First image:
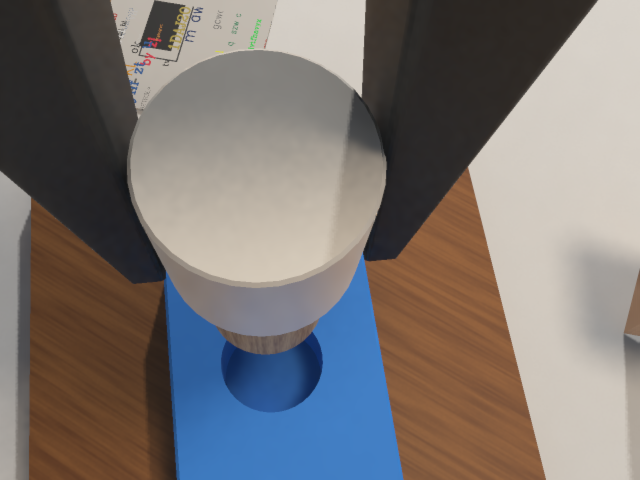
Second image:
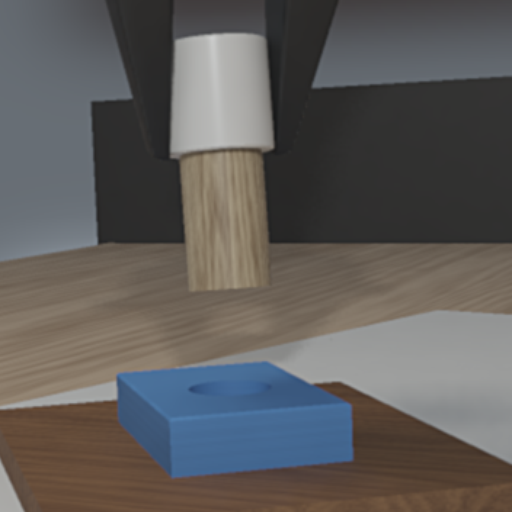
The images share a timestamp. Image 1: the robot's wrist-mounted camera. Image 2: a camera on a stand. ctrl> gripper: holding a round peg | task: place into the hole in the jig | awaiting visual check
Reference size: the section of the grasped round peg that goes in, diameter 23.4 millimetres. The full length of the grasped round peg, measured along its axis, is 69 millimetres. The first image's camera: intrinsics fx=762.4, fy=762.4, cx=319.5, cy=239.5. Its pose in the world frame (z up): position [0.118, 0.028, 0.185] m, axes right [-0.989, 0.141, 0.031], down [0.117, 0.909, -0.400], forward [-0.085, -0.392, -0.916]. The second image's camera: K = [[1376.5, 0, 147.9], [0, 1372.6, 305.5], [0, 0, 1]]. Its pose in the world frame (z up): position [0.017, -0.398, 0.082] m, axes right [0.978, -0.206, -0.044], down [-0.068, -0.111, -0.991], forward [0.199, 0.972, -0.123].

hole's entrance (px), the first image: (271, 361)
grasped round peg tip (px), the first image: (266, 297)
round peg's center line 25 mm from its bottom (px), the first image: (264, 263)
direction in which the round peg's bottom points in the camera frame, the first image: [-0.05, 0.30, 0.95]
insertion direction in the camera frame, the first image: [-0.03, 0.40, 0.92]
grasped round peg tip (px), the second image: (230, 288)
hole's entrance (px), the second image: (229, 387)
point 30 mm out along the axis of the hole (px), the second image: (226, 285)
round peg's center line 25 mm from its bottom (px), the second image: (224, 200)
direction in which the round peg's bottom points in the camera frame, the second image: [0.07, 1.00, 0.02]
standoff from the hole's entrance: 29.7 mm
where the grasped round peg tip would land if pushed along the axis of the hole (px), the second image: (234, 391)
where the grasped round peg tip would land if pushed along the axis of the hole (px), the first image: (270, 338)
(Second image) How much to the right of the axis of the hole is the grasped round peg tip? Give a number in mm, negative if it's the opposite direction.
1.2
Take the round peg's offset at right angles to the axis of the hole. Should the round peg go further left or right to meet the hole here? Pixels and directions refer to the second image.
left
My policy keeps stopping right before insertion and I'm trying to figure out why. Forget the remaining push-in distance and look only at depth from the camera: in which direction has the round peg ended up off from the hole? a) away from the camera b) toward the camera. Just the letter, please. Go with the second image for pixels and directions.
b
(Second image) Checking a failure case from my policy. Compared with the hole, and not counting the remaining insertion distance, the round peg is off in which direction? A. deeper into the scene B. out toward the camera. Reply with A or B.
B
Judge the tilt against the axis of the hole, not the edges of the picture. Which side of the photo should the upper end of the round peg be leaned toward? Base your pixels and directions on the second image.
The right.
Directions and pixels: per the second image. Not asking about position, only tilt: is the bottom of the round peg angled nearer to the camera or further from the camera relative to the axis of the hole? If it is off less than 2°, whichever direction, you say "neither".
nearer
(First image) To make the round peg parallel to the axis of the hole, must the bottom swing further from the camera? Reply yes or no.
no
